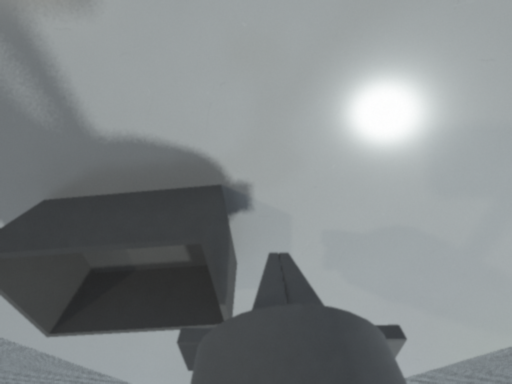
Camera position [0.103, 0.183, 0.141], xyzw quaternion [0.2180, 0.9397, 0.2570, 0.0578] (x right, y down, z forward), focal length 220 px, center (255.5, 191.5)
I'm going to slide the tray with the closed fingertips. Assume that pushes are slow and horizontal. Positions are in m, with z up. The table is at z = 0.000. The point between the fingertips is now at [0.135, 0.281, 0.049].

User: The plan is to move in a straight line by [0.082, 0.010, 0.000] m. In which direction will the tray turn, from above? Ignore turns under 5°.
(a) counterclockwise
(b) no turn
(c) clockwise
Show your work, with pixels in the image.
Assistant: The push goes from [278, 259] to [177, 305].
In the image, it goes mostly left.
The center of mass is at [138, 254]. Projected to the push's height, it's at [119, 285].
The push's line passes below the center of mass.
Pushing left, below the center of mass, turns it clockwise.
Answer: c
